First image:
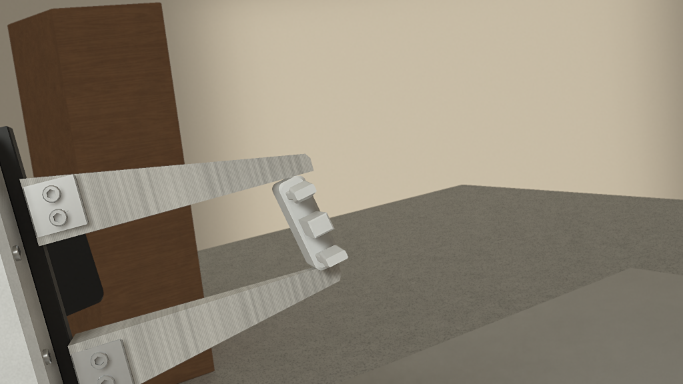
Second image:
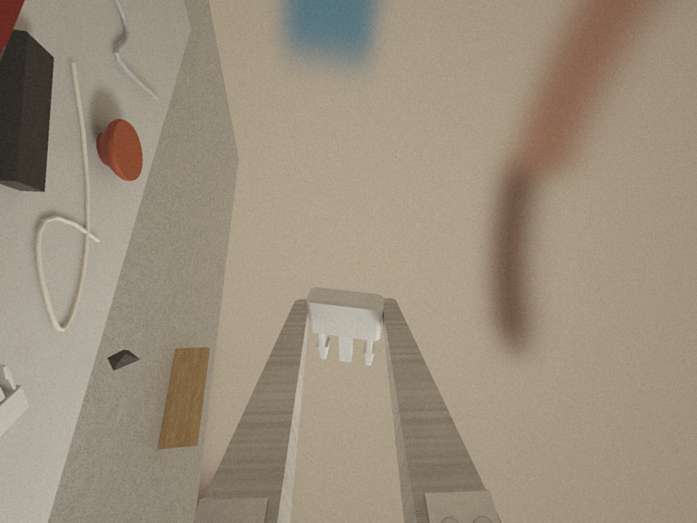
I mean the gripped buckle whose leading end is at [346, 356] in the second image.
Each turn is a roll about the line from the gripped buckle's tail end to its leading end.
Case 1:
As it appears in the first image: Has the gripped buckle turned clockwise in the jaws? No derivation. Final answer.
no
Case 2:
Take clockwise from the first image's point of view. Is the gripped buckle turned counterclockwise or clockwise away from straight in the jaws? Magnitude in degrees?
counterclockwise, 10°
